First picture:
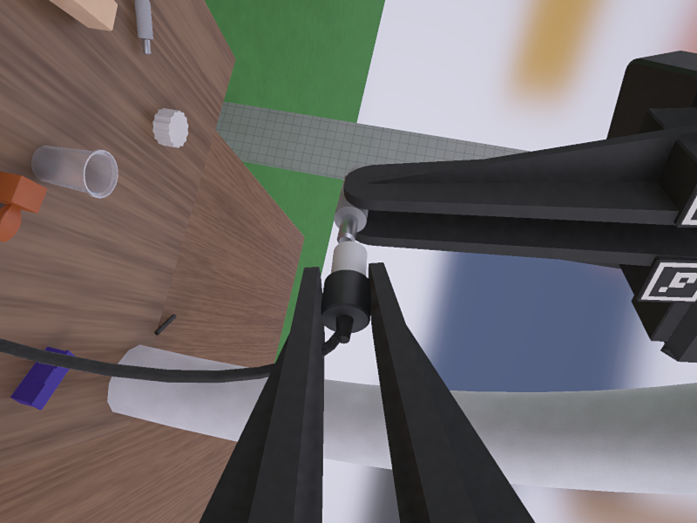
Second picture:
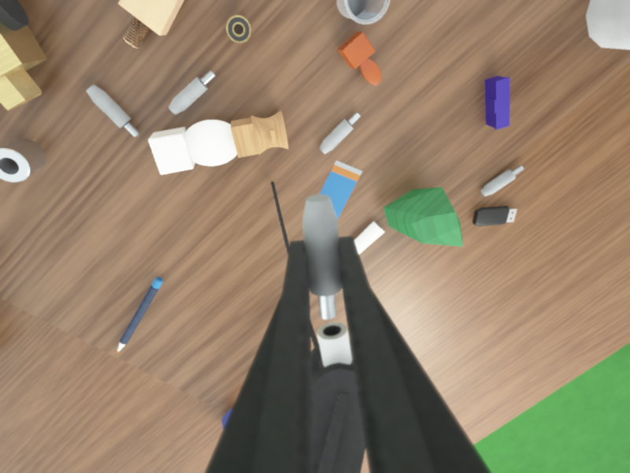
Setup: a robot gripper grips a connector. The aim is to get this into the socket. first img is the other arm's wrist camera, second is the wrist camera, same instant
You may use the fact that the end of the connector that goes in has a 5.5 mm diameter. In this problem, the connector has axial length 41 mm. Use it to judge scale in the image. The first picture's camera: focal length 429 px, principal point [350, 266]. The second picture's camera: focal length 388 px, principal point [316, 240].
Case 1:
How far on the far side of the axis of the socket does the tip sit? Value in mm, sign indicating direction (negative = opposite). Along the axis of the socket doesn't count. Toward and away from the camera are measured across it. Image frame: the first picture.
-0.3
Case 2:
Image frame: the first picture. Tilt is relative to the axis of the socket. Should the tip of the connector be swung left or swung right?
It should be swung right.
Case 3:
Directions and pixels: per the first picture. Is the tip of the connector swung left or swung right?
It's swung left.
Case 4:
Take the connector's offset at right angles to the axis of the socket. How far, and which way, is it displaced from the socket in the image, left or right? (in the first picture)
1.7 mm left
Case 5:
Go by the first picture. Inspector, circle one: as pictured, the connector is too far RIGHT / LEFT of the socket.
Left
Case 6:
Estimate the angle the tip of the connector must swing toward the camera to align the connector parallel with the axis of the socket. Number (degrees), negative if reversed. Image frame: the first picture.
-4
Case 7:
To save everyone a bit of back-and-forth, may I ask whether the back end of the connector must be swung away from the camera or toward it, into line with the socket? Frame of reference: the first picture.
Toward
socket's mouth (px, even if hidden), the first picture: [350, 253]
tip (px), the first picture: [345, 241]
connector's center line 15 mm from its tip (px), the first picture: [351, 212]
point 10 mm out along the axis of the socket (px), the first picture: [352, 230]
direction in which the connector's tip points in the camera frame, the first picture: [-0.12, 0.67, -0.73]
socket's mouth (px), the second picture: [332, 330]
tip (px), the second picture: [328, 316]
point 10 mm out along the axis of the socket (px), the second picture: [327, 304]
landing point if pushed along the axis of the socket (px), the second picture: [330, 328]
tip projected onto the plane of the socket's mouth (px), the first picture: [344, 252]
